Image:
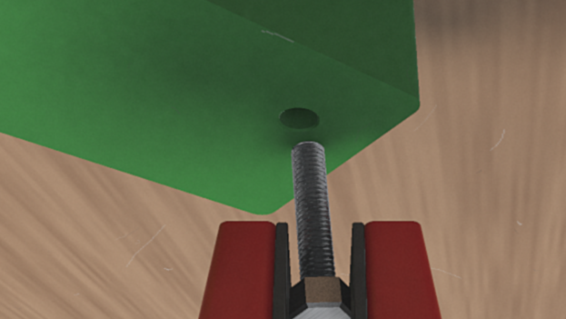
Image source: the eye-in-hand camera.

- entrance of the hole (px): (298, 120)
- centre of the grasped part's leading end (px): (307, 150)
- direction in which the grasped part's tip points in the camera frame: [-0.07, -0.85, 0.52]
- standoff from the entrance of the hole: 2 mm
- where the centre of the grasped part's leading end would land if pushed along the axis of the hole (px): (307, 141)

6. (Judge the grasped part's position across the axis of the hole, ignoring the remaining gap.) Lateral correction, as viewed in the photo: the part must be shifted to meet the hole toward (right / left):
Left

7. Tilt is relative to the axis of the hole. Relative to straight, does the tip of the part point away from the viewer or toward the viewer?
away

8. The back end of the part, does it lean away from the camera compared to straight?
No

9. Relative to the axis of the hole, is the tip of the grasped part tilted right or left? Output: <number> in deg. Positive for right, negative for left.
-4.1

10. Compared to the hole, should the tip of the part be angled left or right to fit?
Right.

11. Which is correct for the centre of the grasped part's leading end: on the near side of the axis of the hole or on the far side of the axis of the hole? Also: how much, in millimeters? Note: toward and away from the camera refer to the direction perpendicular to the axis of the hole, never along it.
7 mm to the far side
